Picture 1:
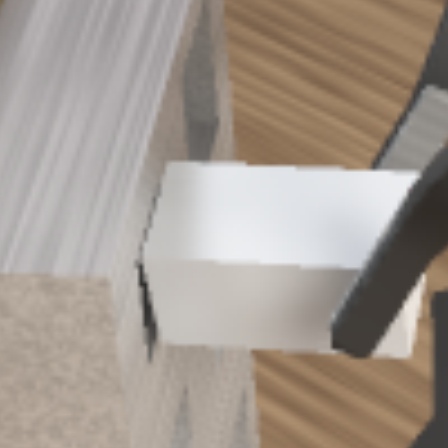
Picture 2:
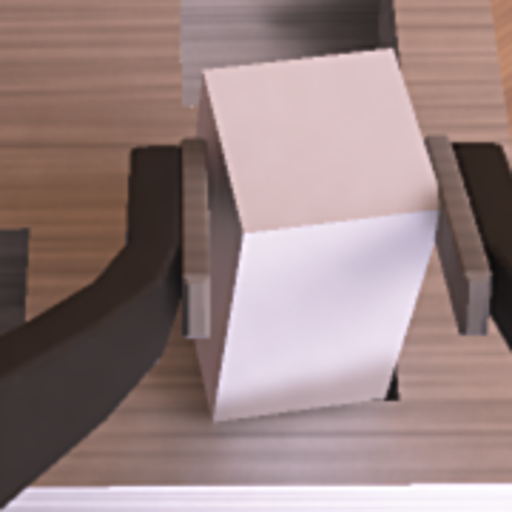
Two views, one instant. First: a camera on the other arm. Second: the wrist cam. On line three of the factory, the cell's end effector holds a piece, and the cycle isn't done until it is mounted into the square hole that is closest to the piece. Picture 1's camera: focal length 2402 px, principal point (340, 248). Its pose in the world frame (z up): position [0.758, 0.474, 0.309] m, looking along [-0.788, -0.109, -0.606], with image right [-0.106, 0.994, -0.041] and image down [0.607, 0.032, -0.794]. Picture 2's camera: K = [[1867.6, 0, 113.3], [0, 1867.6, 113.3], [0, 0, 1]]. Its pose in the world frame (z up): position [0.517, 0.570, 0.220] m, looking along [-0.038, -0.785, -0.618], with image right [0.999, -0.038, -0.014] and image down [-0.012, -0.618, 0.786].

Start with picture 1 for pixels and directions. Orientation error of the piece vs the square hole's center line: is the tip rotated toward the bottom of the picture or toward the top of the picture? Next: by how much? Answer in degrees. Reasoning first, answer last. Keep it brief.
Tip at (164, 252)
20 mm back along its center line: (322, 260)
If it were straight, that would be at (324, 257)
The difference has a component of 3.4 px toward the bottom of the picture
At about 8.12 px/mm, that's 3.4 / 8.12 = 0.4 mm
Its back end leans asin(0.4 / 20) = 1° that way, so its tip points toward the top of the picture
Final answer: up, 1°
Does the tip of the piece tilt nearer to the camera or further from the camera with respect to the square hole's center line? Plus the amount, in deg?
further, 4°
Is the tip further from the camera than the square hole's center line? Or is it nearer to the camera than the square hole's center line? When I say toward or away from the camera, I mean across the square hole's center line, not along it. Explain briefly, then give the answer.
Picture 1: tip at (164, 252), square hole at (154, 274)
Picture 2: tip at (279, 333), square hole at (305, 325)
Let g be the gap along the axis, d the offset away from picture 1's camera, and s the offset downward in picture 1
s ≈ -2.8 mm
In picture 1 it looks 1.2 mm out along the axis: 0.98 g + 0.18 d = 1.2
In picture 2 it looks -2.3 mm across the axis (right is positive): -0.85 d + 0.52 s = -2.3
Solving: g = 1.0 mm, d = 1.0 mm
Final answer: further
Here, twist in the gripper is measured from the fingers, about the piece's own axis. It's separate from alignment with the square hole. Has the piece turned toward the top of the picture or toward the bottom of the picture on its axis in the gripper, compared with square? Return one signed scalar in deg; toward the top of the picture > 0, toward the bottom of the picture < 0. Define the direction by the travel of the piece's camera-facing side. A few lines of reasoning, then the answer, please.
Across its tip, its midline runs from (151, 300) to (178, 205)
Square in the fingers, that would run from (149, 292) to (179, 213)
So it's rolled about 10° toward the bottom of the picture
Final answer: -10
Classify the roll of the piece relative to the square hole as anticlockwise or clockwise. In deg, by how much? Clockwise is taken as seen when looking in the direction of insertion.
anticlockwise, 10°
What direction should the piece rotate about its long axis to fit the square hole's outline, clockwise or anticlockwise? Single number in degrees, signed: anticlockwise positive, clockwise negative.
-10
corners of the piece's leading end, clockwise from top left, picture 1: (168, 161), (187, 248), (161, 343), (140, 256)
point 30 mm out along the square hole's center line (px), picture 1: (395, 282)
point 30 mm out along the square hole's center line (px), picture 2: (321, 131)
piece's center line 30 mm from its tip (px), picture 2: (319, 148)
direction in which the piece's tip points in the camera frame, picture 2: [-0.03, 0.59, 0.80]
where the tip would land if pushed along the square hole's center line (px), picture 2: (279, 339)
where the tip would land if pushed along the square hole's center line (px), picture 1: (156, 252)
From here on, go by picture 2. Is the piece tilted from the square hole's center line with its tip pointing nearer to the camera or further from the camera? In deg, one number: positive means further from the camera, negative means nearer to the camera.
1
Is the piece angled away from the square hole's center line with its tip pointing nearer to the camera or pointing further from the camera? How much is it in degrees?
further, 1°
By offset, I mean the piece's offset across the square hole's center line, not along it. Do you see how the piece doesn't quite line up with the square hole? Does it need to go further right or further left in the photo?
It needs to go further right.
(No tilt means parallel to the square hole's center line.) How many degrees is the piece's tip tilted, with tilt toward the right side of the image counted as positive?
-4°
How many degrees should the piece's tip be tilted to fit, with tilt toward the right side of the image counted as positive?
4°
